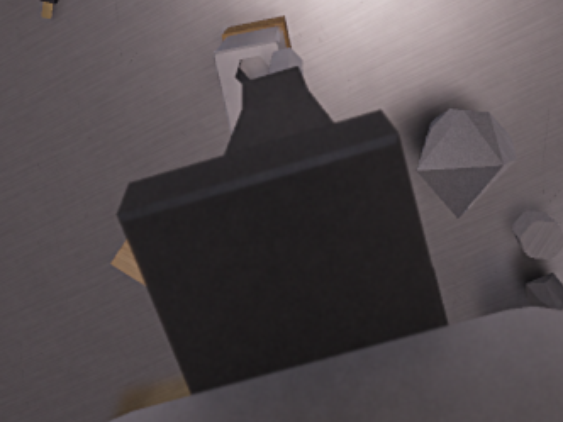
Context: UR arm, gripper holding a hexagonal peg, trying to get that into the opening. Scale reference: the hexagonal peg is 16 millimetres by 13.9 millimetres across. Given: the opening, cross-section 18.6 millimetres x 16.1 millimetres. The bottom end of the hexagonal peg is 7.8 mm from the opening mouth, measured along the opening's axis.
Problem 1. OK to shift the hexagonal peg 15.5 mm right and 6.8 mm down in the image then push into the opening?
Not yet. That move goes the wrong way. Roll the hexagonal peg 4.4 degrees clockwise, as seen from its tail end. Shift the hexagonal peg 15.5 mm left and 6.8 mm down in the image. Then push it straight in.
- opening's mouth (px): (253, 73)
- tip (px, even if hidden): (285, 63)
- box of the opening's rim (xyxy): [235, 55, 271, 90]
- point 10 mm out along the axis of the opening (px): (251, 78)
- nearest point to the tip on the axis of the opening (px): (252, 77)
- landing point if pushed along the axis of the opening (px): (285, 60)
